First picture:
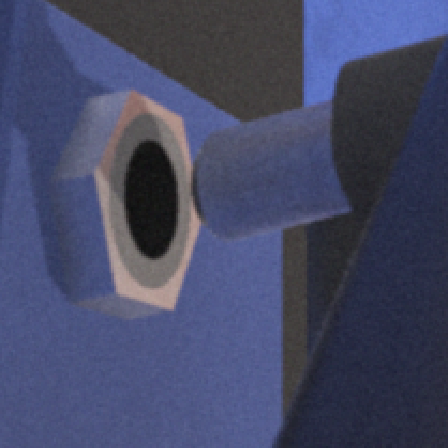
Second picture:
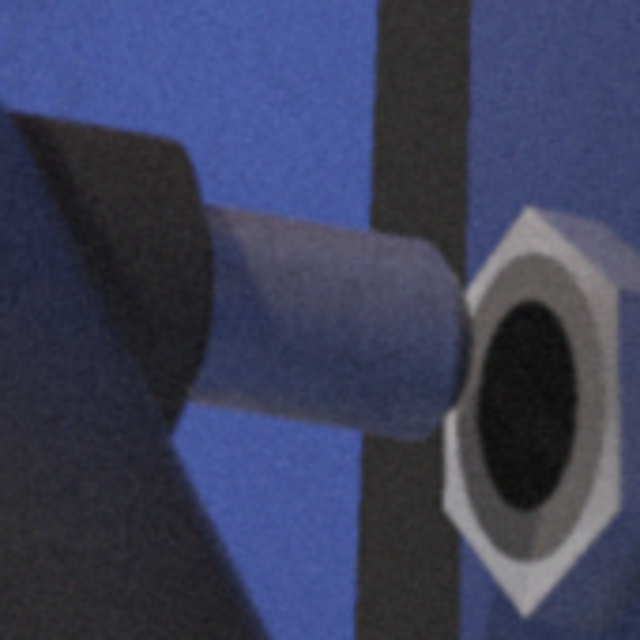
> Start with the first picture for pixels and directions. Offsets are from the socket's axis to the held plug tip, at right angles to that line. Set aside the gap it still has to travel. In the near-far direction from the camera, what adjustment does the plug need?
Move it nearer the camera.

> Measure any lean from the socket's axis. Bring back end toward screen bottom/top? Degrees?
Toward screen bottom, 2°

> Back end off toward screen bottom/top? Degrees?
Toward screen top, 2°

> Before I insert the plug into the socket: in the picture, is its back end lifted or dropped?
Lifted

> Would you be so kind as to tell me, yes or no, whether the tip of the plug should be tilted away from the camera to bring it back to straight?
No

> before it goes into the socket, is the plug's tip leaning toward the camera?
no
